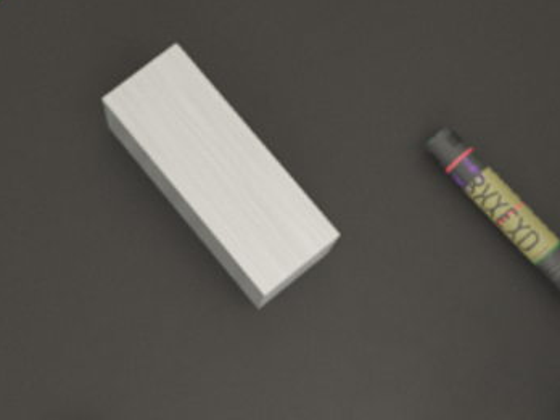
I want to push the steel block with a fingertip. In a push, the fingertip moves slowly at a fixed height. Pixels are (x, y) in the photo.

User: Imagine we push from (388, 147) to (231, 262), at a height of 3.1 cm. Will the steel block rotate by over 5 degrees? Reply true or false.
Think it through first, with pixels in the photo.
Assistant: In the photo, it goes mostly left.
The center of mass is at (217, 177). Projected to the push's height, it's at (218, 172).
The push's line passes below the center of mass.
Pushing left, below the center of mass, turns it clockwise.
Answer: true
